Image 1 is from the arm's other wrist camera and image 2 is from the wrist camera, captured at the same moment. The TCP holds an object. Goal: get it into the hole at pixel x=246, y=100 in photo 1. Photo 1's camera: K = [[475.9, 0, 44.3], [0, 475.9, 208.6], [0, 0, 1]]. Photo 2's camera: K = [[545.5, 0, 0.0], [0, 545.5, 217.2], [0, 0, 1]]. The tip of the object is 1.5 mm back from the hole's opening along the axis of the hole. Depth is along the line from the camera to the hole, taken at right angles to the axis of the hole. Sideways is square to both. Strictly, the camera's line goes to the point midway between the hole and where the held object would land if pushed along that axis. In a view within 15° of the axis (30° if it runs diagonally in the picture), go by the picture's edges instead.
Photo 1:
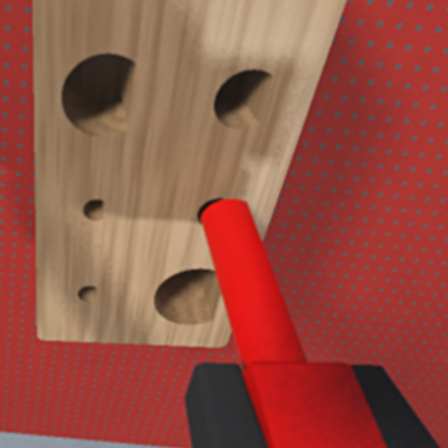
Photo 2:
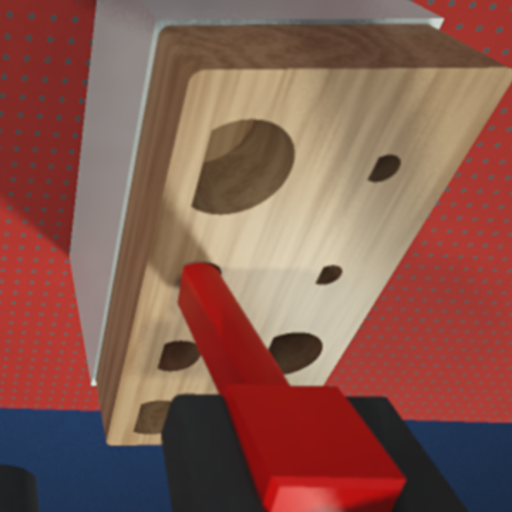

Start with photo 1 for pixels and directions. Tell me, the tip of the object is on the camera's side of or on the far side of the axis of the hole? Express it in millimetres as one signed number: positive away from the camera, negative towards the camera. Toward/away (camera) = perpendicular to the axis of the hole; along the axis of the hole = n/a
28.3

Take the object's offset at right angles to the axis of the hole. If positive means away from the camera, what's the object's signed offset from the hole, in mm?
+28.3 mm

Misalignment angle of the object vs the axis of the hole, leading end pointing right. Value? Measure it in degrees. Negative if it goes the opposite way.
5

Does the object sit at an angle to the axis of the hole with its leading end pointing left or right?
Right

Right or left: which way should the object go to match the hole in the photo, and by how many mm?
Right, 17.6 mm

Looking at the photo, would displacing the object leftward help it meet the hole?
No

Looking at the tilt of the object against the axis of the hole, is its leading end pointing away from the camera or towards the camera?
Towards

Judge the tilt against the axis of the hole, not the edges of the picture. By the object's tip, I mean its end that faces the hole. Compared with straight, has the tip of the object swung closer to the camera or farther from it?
closer
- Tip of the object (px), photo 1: [226, 214]
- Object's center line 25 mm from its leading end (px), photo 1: [251, 290]
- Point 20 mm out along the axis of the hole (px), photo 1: [274, 138]
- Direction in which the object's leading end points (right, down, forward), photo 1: [0.01, -0.74, 0.67]
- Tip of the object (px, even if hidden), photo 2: [194, 283]
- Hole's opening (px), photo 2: [175, 356]
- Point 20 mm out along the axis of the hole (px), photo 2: [194, 415]
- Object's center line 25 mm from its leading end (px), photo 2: [226, 344]
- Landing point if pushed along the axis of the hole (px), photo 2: [192, 279]
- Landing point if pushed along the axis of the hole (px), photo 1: [224, 210]

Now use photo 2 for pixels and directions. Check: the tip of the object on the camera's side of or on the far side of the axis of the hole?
Camera's side

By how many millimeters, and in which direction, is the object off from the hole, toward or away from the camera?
31.1 mm toward the camera
